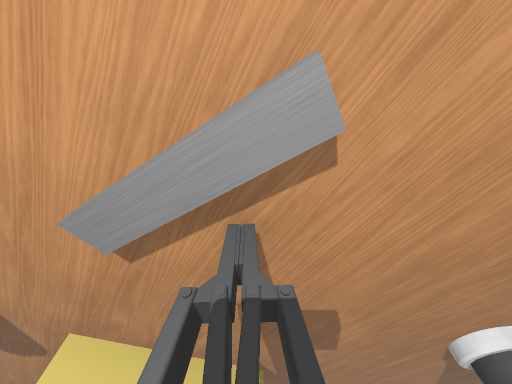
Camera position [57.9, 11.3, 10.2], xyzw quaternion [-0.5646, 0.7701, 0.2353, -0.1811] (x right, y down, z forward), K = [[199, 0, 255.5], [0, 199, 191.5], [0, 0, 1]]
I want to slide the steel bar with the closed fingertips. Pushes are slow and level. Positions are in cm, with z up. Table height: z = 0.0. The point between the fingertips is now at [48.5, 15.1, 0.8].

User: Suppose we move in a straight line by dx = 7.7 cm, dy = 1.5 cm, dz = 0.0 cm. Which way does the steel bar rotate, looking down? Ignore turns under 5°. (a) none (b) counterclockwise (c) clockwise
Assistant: b

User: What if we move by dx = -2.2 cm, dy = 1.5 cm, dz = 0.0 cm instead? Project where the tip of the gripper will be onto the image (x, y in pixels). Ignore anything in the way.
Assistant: [233, 259]

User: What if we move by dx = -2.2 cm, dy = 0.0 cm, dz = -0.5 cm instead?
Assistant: [252, 249]

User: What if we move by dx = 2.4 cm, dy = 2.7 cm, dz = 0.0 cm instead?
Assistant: [189, 219]
